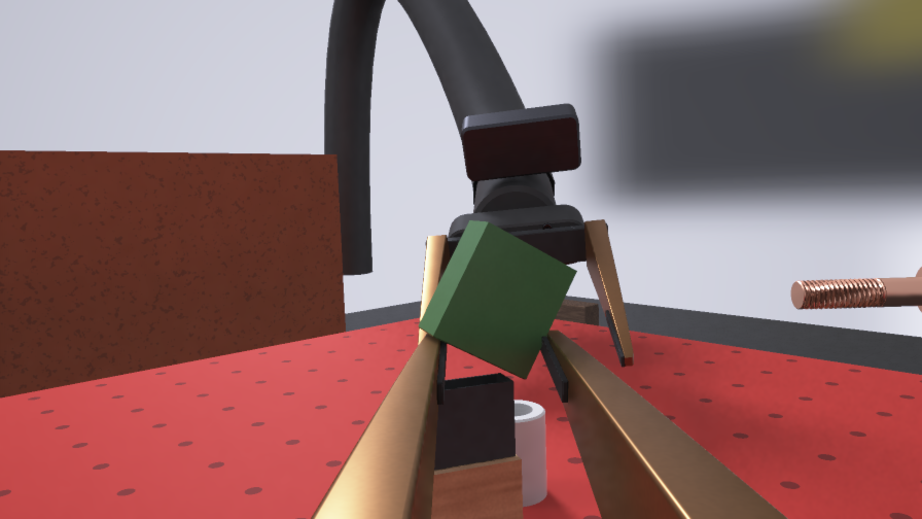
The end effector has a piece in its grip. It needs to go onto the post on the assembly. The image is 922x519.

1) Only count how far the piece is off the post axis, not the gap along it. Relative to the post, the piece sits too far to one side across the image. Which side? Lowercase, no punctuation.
right
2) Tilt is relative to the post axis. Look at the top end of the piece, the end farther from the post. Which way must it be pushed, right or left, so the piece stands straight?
Left
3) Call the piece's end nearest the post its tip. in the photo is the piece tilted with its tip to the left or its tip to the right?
left
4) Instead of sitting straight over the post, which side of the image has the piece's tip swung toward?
Left
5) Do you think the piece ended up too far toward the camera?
No
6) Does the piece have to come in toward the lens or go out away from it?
in
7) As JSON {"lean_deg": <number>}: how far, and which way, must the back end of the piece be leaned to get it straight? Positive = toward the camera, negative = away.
{"lean_deg": 11}
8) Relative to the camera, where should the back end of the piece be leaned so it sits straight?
Toward the camera
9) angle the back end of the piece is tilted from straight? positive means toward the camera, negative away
-11°
